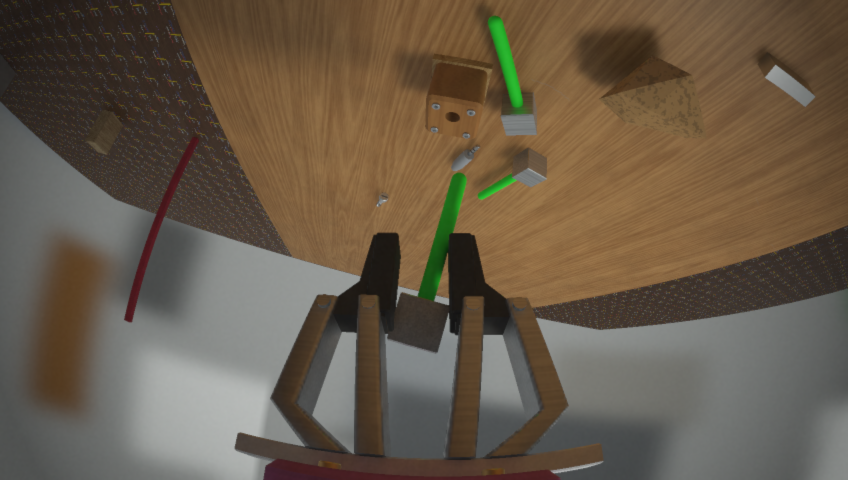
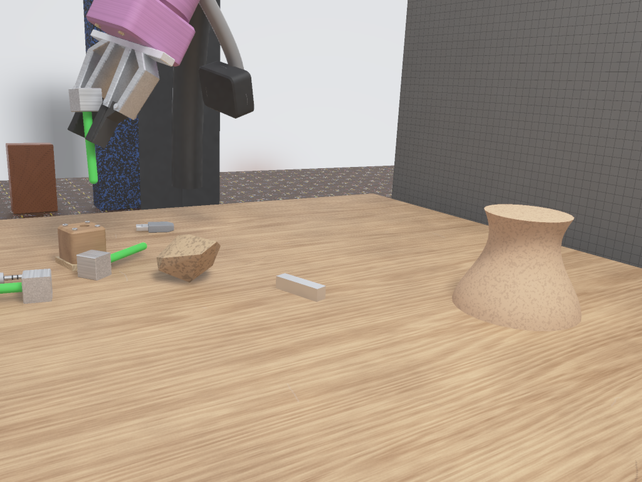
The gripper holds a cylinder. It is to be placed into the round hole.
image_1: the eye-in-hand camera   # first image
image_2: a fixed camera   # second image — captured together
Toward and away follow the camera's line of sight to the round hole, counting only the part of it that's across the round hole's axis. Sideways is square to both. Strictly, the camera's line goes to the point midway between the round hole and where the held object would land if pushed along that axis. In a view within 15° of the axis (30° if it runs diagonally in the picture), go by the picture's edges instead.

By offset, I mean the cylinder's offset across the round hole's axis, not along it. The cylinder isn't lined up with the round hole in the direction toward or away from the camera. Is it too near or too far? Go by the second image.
Too near
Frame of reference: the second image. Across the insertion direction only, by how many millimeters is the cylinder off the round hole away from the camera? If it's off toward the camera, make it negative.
-6 mm
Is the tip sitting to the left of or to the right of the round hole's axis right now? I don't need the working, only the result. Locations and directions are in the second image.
right
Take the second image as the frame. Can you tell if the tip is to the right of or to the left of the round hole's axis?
right
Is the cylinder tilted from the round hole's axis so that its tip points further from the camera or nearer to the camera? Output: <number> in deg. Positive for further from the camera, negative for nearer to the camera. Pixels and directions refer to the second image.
-3.8
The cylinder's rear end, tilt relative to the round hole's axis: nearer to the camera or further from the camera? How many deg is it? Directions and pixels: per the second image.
further, 3.8 deg
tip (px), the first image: (460, 173)
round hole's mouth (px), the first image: (452, 117)
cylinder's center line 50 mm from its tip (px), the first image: (430, 283)
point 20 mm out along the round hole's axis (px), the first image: (446, 147)
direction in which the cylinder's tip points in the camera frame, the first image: [0.27, -0.91, 0.31]
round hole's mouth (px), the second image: (84, 225)
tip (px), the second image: (93, 183)
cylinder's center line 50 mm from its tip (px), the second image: (87, 121)
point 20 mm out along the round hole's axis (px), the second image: (83, 202)
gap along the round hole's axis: 36 mm
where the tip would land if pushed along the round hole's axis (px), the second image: (96, 226)
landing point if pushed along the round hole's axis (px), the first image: (471, 113)
